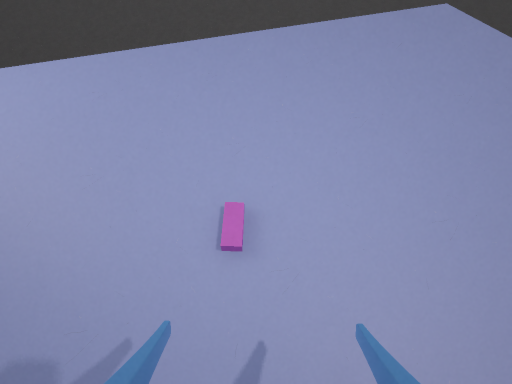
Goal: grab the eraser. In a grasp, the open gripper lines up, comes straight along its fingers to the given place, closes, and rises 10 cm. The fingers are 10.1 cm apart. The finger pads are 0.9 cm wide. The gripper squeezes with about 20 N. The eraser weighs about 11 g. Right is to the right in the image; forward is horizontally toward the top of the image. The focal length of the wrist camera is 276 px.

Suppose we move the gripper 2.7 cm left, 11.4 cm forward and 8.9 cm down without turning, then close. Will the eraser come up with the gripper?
Yes.

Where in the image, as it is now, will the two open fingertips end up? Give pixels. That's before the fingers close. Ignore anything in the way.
[187, 226] and [282, 227]

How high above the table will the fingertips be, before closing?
1.1 cm
